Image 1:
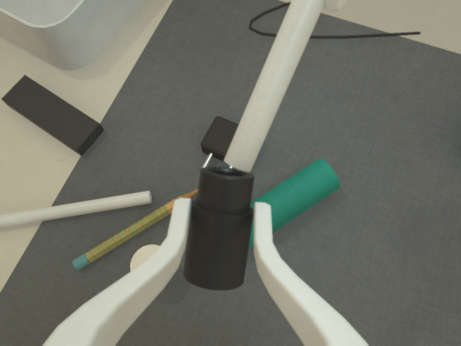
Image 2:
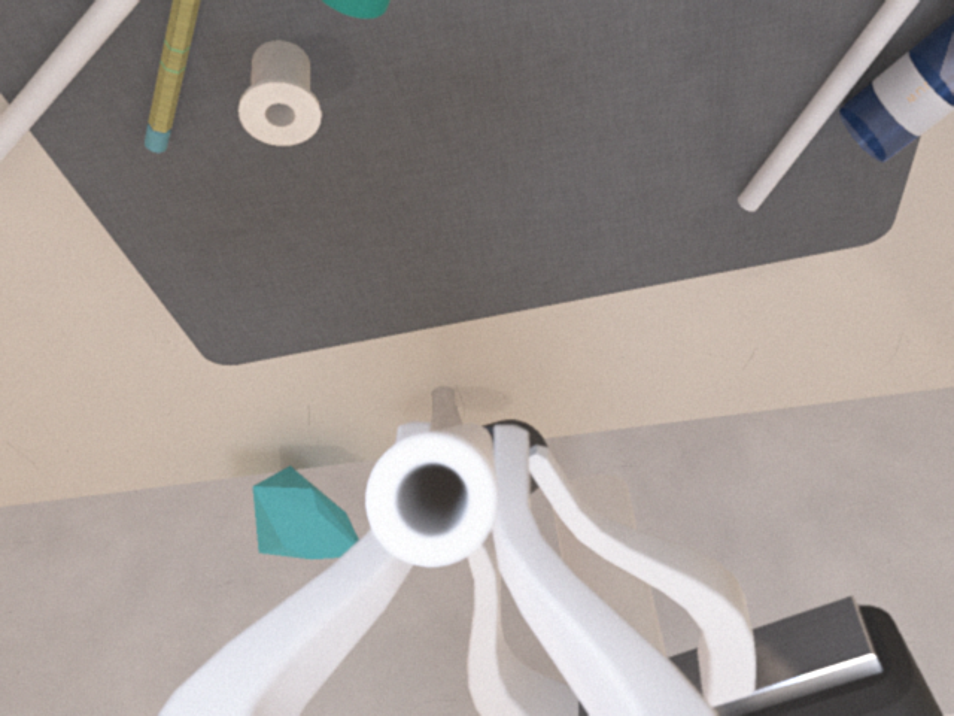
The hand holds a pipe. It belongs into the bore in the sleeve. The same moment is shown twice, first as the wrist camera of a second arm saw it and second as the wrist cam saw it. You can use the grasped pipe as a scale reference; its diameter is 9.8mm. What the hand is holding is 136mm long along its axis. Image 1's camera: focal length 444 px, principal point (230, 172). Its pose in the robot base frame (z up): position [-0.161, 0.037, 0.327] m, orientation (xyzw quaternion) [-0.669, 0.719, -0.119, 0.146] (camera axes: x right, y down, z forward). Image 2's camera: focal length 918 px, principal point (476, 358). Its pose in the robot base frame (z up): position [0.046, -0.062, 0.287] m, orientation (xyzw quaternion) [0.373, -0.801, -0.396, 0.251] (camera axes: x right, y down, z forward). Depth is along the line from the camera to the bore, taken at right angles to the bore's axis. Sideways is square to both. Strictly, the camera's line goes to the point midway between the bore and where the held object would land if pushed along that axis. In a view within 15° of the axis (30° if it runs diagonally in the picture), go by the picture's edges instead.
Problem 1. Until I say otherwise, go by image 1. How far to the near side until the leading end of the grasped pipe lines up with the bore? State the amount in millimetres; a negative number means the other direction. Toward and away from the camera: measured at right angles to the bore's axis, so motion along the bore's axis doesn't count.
7
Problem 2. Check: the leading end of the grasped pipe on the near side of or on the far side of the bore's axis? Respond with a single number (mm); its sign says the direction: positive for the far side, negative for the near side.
7
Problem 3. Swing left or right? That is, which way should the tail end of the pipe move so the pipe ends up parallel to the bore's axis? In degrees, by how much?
Left, 15°
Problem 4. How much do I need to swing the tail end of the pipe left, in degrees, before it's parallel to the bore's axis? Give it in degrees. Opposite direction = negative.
15
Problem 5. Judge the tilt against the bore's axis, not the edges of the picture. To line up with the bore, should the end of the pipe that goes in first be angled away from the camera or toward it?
toward
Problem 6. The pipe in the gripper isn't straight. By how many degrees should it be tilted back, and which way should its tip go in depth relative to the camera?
2°, tip toward the camera
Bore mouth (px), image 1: (227, 172)
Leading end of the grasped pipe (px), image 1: (237, 165)
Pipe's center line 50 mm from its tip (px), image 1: (299, 22)
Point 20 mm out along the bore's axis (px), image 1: (236, 110)
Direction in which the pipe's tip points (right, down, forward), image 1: [-0.39, 0.90, 0.21]
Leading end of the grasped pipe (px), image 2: (470, 445)
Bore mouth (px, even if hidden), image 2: (472, 476)
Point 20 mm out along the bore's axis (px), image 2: (445, 489)
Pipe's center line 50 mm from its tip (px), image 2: (464, 454)
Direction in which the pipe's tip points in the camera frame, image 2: [0.01, 0.06, 1.00]
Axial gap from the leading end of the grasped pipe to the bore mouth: 1 mm
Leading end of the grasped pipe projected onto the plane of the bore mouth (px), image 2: (472, 444)
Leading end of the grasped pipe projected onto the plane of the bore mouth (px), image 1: (236, 169)
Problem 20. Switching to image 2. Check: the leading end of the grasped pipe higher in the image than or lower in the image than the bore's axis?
Higher
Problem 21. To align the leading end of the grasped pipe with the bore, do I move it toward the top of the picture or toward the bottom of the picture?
Down
